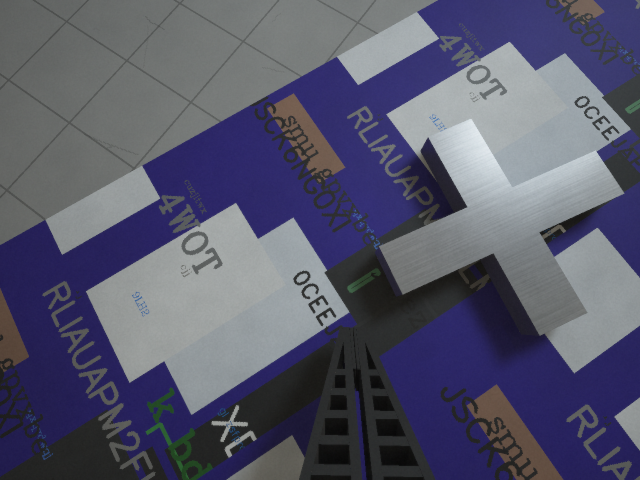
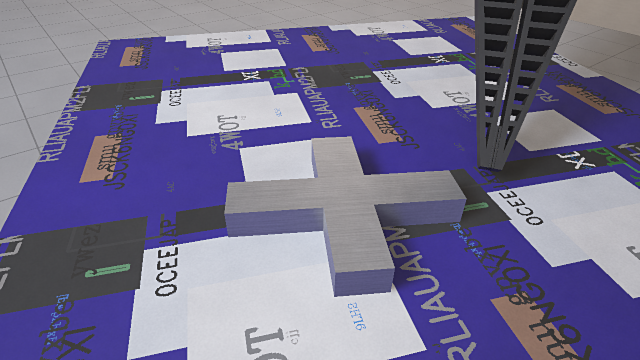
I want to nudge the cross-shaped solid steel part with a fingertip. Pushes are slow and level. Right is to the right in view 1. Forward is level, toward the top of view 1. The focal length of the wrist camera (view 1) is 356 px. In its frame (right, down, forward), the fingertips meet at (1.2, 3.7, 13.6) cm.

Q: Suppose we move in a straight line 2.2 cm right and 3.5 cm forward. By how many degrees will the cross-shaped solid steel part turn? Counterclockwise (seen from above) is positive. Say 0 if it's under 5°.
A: -12
